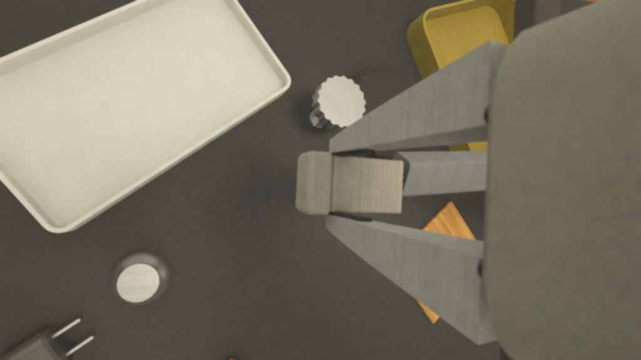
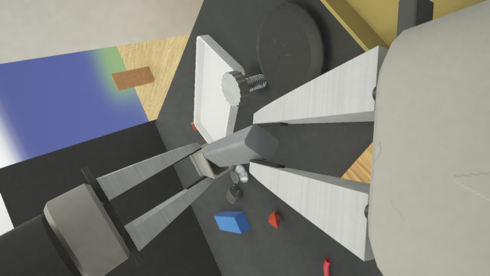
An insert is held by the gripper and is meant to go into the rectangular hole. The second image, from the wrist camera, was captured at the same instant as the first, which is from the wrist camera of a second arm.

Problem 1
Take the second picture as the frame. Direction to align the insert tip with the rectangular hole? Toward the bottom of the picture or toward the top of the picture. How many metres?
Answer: Down, 0.0063 m
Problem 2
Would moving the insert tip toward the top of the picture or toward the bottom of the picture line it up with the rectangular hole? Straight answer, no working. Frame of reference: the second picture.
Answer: Down
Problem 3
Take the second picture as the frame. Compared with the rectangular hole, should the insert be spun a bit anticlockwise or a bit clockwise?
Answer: clockwise
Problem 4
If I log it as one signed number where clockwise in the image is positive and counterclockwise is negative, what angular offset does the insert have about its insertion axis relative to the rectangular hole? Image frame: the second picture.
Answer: -29°
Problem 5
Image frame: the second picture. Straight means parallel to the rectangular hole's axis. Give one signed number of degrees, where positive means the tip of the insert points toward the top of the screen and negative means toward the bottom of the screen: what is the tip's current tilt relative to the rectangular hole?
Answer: -6
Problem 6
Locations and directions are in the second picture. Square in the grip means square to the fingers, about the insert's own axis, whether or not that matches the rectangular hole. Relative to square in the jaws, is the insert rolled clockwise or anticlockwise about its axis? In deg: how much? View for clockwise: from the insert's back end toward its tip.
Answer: Clockwise, 29°
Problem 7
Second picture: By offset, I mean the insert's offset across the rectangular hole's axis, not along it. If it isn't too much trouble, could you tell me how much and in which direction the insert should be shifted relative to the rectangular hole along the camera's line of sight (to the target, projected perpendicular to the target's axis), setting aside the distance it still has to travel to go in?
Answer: 3.8 mm away from the camera
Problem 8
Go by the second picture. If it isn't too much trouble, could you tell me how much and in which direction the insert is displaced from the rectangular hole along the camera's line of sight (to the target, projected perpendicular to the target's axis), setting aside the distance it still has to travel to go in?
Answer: 3.8 mm toward the camera
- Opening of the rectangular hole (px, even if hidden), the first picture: (391, 186)
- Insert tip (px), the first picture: (397, 174)
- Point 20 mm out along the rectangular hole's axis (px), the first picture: (420, 188)
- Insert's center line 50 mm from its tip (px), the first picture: (464, 171)
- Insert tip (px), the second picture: (216, 154)
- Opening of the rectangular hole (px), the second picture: (218, 161)
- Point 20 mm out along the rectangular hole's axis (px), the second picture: (225, 161)
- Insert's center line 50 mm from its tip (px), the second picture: (237, 149)
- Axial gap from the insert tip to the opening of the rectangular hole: 0.0040 m
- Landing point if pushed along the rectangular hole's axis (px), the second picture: (215, 154)
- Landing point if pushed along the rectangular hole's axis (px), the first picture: (391, 173)
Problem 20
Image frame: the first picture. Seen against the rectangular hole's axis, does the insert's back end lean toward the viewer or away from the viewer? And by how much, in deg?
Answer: Away, 3°
